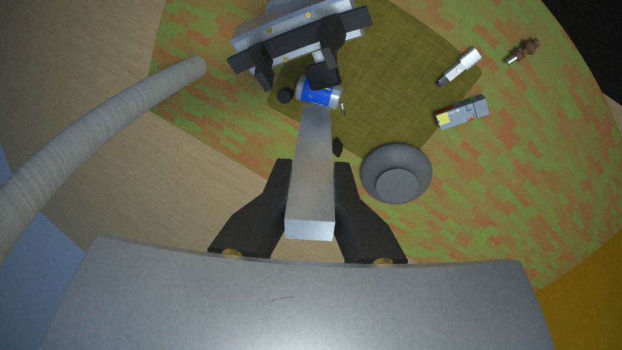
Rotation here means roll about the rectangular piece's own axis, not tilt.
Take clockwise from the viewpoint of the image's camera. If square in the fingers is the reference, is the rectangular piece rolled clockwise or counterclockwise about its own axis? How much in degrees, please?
0.0°
